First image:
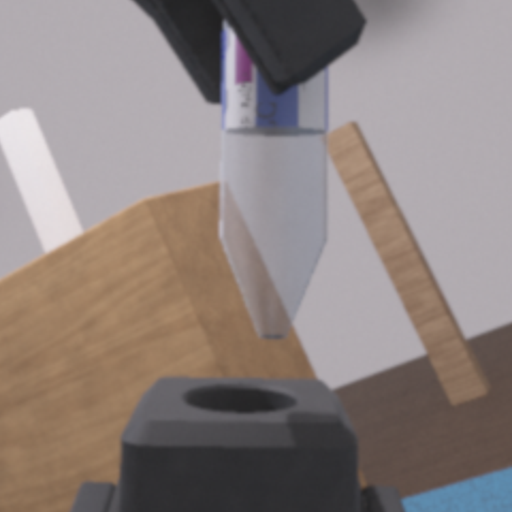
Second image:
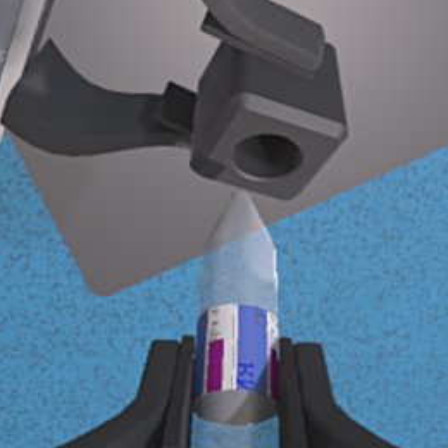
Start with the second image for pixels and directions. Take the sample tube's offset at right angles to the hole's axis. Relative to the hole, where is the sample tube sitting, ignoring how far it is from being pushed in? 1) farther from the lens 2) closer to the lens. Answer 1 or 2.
1
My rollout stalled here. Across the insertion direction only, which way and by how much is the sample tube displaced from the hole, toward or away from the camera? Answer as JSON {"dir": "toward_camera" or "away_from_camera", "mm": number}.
{"dir": "away_from_camera", "mm": 2}
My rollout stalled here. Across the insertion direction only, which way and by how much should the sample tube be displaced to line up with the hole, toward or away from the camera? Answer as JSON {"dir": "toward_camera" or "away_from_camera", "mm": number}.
{"dir": "toward_camera", "mm": 2}
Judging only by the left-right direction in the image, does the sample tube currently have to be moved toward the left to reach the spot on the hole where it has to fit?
No
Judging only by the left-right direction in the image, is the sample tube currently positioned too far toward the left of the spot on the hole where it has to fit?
Yes
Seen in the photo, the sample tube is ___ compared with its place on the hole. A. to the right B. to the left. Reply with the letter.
B
